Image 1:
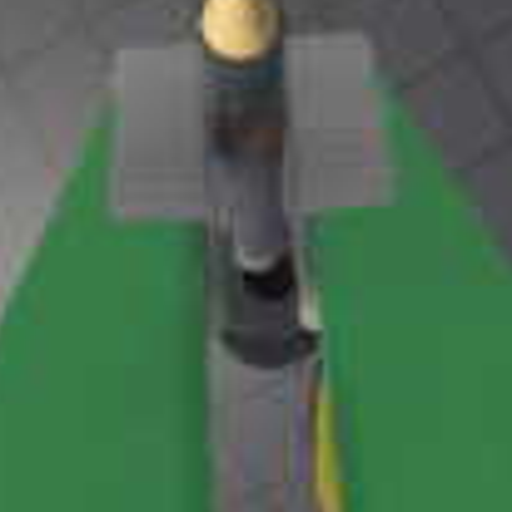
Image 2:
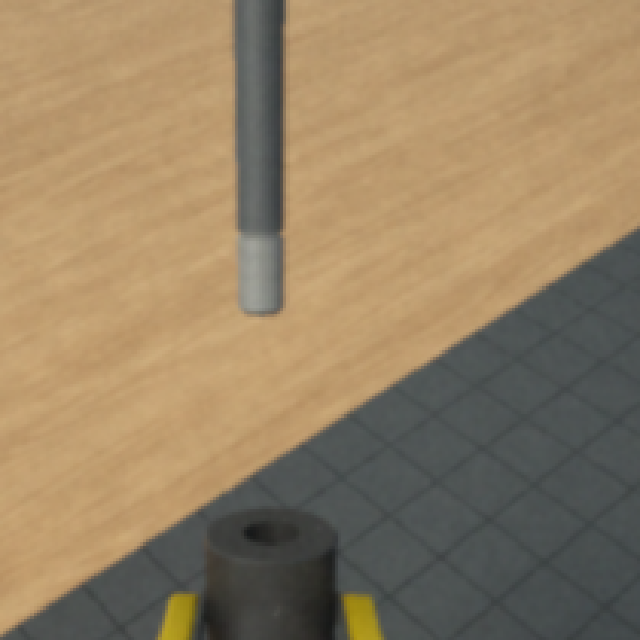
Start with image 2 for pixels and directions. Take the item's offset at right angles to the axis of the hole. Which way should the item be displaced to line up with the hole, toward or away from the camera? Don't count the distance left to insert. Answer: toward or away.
away

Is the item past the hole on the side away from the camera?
No

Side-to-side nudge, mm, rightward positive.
1.5 mm

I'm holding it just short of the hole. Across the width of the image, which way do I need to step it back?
To the right.

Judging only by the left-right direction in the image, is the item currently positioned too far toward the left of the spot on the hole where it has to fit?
Yes
